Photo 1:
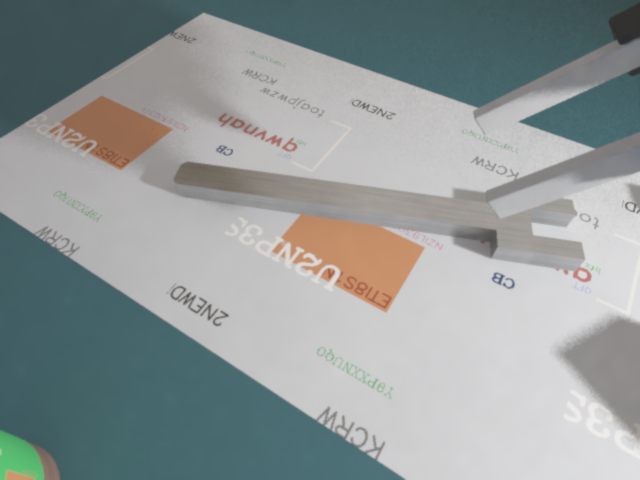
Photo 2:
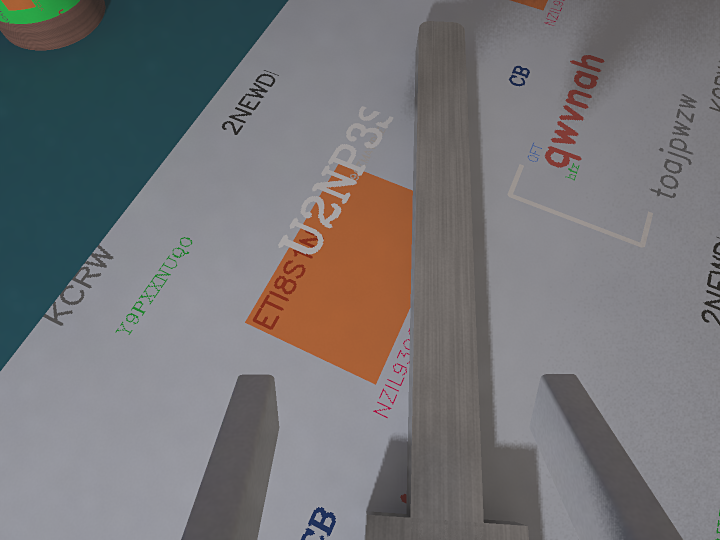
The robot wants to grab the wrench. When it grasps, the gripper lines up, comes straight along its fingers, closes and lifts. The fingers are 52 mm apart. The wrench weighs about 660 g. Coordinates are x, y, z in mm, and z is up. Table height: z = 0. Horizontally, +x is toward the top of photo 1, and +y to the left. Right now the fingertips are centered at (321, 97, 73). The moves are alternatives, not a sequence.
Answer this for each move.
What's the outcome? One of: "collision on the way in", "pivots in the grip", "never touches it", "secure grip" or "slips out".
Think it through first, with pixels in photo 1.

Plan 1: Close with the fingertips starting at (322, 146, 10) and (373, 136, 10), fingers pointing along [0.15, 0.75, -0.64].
Open fingertips: (374, 234) and (383, 175)
Their height above the table: 10 mm
Way in: clear.
The fingers overlap it by 13 mm from their tips.
Width at the pads: 21 mm
Once gripped, the pads press on it head-on.
Weight: about 660 g
Center of mass: (385, 207)
The pads can hold that.
Answer: secure grip

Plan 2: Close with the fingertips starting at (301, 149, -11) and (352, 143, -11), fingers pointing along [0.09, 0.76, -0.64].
Open fingertips: (369, 281) and (372, 218)
Their height above the table: -11 mm
Way in: a finger hits the wrench at (437, 199).
Answer: collision on the way in

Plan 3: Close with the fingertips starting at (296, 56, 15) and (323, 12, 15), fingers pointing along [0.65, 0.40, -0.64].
Open fingertips: (534, 266) and (593, 229)
Their height above the table: 15 mm
Way in: clear.
The fingers overlap it by 6 mm from their tips.
They meet a corner or a slope.
That's too steep for friction to hold.
Answer: slips out
